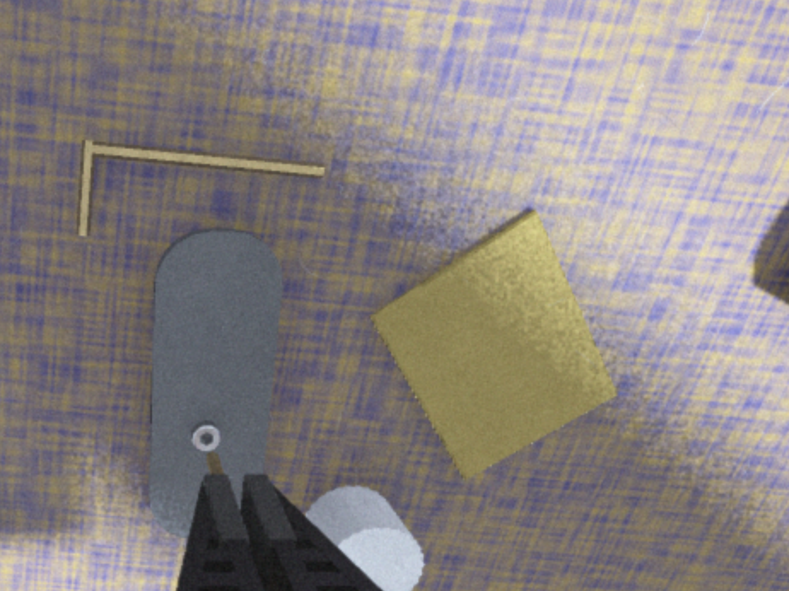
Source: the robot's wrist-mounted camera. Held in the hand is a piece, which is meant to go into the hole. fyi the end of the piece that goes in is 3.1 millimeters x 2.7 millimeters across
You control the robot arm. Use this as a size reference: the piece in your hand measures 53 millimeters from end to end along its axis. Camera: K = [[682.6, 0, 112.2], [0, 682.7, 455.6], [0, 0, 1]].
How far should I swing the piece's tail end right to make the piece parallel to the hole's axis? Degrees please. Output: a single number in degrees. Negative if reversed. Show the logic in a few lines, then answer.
Tip at (211, 456)
10 mm back along its center line: (217, 476)
If it were straight, that would be at (217, 476)
The difference has a component of 0.1 px left
At about 4.62 px/mm, that's 0.1 / 4.62 = 0.0 mm
Its tail end leans asin(0.0 / 10) = 0° that way
Answer: 0
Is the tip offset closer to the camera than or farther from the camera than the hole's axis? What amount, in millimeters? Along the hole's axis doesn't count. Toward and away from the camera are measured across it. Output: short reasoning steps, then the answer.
Tip at (211, 456), hole at (207, 439)
Gap along the axis ≈ 9.3 mm
Pushed straight in, it lands at (207, 440)
Its miss has a component of 0.7 px farther from the camera
Scale that way ≈ 3.71 px/mm
Offset = 0.7 / 3.71 = 0.2 mm
Answer: 0.2 mm farther
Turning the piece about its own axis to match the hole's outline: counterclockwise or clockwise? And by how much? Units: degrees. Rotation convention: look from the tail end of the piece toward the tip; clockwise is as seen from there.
Hard to tell from this view: somewhere between 28° clockwise and 7° counterclockwise. A closer look or another angle would help.
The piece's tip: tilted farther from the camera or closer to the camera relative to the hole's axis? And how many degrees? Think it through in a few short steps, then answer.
Tip at (211, 456)
10 mm back along its center line: (217, 476)
If it were straight, that would be at (217, 476)
The difference has a component of 0.1 px closer to the camera
At about 4.05 px/mm, that's 0.1 / 4.05 = 0.0 mm
Its tail end leans asin(0.0 / 10) = 0° that way
Answer: 0°
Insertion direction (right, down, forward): [0.00, -0.43, 0.90]
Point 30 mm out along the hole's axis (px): (225, 499)
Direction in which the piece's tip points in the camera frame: [0.01, -0.43, 0.90]
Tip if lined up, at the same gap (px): (211, 455)
